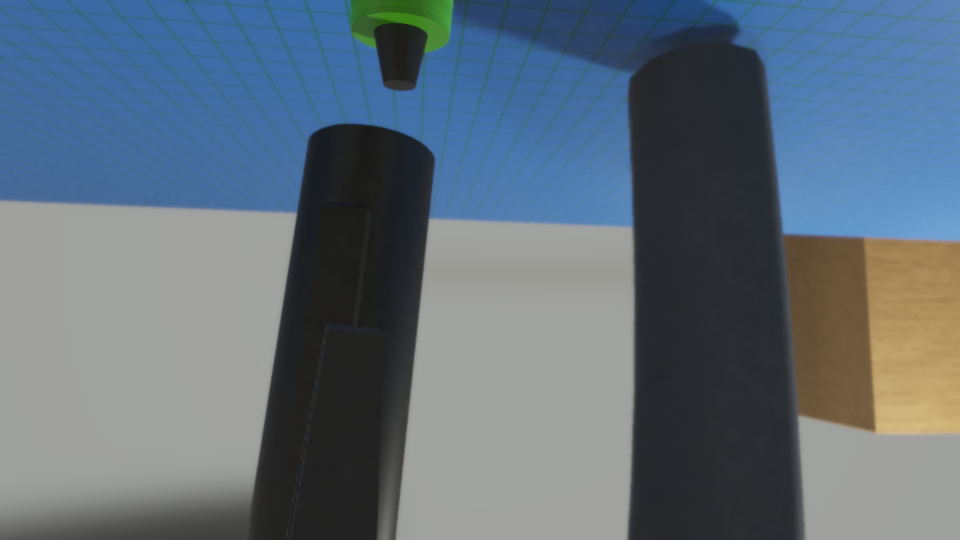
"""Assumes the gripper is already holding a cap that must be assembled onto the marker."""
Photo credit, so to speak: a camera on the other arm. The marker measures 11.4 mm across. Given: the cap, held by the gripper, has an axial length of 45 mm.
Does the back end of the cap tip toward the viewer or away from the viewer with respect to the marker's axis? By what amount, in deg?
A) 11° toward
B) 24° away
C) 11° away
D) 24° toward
A
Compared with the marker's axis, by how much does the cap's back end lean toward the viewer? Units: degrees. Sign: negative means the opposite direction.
11
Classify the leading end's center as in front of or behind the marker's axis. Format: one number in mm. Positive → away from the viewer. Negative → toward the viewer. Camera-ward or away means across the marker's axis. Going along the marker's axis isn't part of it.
3.8
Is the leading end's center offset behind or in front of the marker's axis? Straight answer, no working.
Behind
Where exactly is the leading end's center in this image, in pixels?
(373, 151)
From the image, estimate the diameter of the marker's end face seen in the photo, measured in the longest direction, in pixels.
33
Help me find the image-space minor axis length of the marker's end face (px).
10
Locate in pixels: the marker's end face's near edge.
(400, 80)
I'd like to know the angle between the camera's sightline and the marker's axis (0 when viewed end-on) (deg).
72
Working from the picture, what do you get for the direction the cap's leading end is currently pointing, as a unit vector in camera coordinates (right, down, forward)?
[0.08, -0.97, 0.21]
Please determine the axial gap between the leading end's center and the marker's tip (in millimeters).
6.3
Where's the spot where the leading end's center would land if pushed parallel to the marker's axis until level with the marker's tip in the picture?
(374, 94)
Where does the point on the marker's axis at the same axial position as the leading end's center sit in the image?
(397, 145)
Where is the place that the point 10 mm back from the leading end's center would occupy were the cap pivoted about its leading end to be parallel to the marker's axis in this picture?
(370, 241)
